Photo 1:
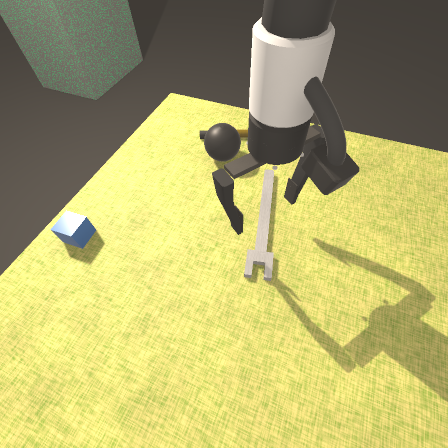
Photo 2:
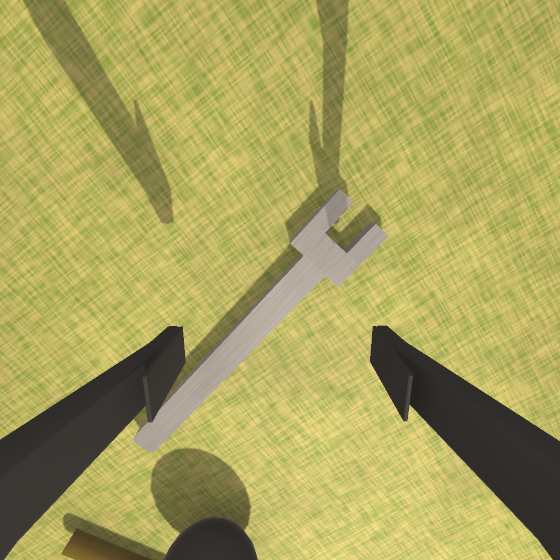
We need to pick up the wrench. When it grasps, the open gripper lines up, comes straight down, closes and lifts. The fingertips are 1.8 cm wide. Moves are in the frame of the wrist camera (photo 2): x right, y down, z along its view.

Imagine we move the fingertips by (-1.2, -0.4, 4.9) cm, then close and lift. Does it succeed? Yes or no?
Yes

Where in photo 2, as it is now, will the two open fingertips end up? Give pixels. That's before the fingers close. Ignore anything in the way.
(190, 321) and (328, 321)

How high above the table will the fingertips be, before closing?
0.7 cm

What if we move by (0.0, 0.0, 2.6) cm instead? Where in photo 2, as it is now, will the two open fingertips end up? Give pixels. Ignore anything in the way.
(199, 334) and (356, 333)

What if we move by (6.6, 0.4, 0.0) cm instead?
(331, 353) and (517, 353)

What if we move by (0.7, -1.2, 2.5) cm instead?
(212, 311) and (370, 311)
